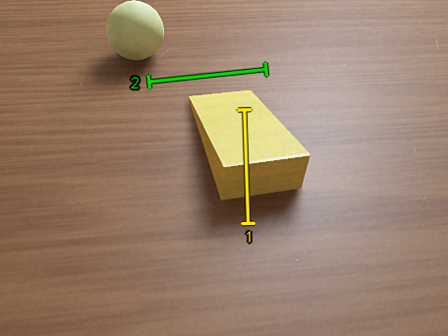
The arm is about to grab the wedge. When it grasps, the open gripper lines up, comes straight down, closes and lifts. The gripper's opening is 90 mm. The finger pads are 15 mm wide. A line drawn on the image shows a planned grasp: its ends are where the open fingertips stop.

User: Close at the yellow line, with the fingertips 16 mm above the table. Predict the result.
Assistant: It slips out of the fingers as they lift.
